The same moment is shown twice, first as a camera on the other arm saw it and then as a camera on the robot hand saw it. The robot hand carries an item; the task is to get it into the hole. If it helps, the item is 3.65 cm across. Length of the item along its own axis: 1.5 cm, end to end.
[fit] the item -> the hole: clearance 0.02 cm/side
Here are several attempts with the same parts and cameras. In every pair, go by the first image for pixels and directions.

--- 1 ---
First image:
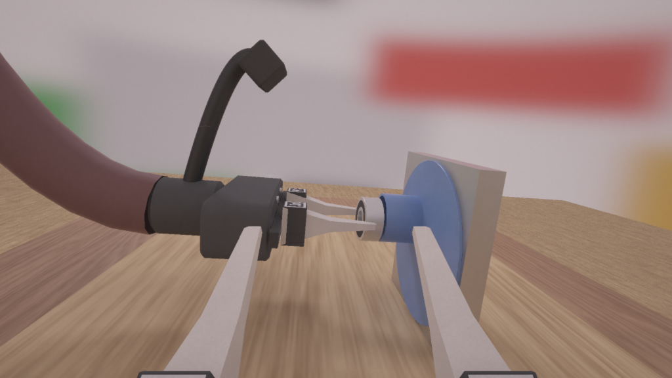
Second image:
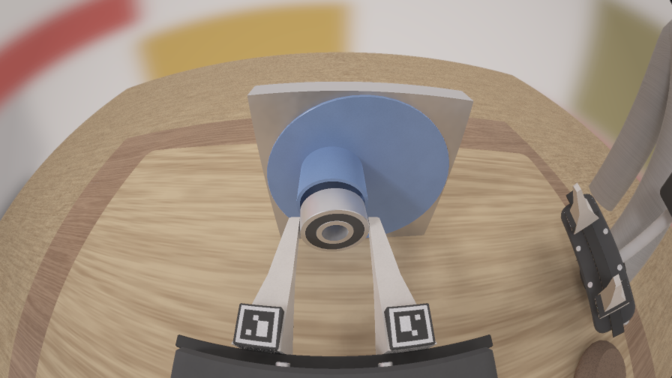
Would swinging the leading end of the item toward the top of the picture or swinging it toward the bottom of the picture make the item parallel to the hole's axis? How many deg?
0.5° down
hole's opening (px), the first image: [380, 217]
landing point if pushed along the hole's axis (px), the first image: [380, 219]
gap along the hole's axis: 0.3 cm

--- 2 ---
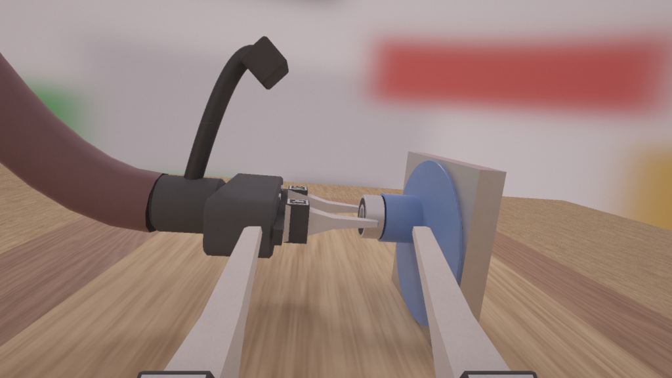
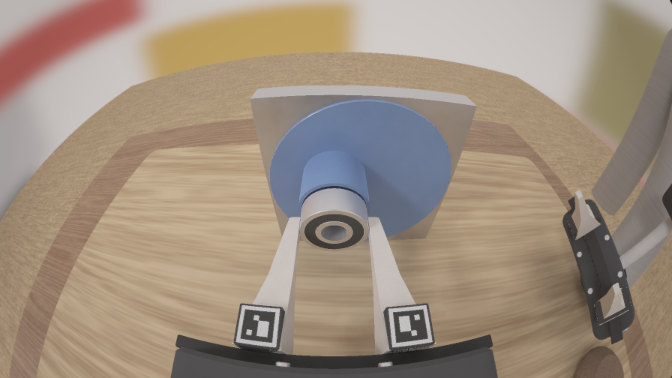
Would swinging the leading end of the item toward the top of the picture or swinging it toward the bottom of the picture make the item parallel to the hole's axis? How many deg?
0.0°
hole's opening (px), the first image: [380, 217]
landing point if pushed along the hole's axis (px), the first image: [380, 217]
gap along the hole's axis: 0.2 cm

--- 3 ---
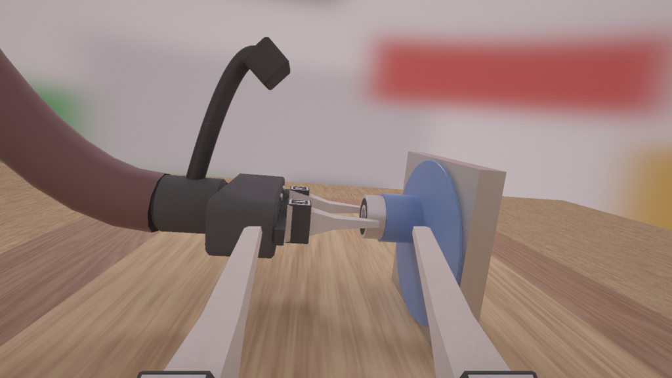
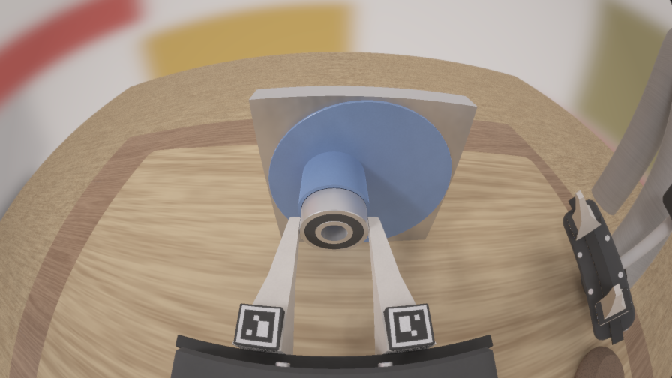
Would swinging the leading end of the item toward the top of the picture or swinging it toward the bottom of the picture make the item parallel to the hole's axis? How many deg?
0.0°
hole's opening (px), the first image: [380, 217]
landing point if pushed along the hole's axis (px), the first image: [380, 217]
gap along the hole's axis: 0.0 cm

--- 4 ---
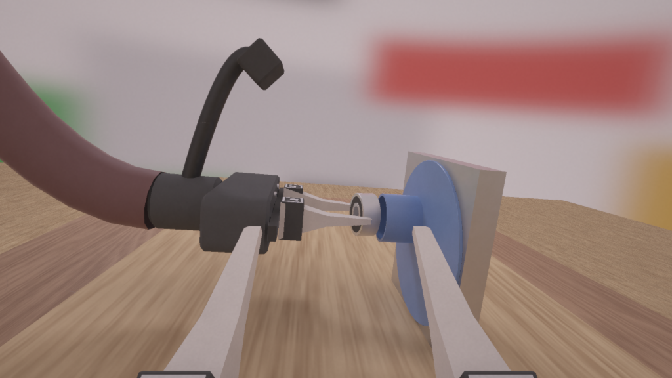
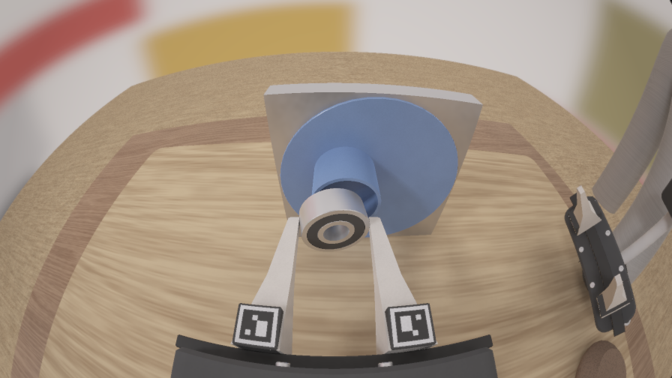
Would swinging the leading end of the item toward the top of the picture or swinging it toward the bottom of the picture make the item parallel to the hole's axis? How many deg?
2.8° down
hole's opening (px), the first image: [380, 217]
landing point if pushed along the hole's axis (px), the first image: [378, 214]
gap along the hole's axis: 0.6 cm
